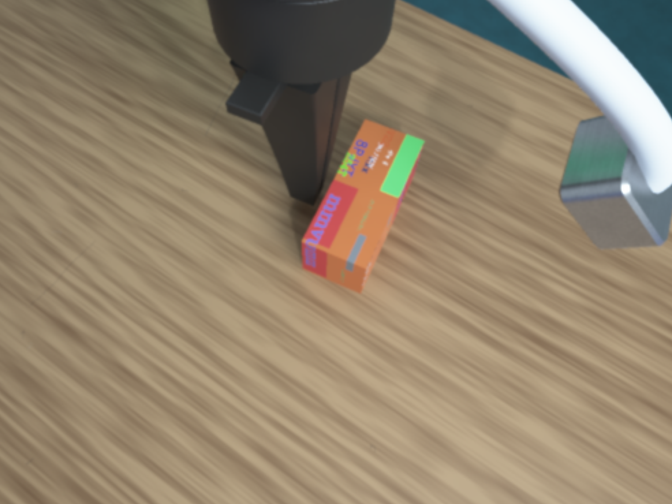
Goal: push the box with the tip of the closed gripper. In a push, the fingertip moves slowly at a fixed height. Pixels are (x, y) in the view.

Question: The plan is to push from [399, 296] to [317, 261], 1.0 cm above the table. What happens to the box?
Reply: It slides, and turns clockwise by about 40° (seen from above).
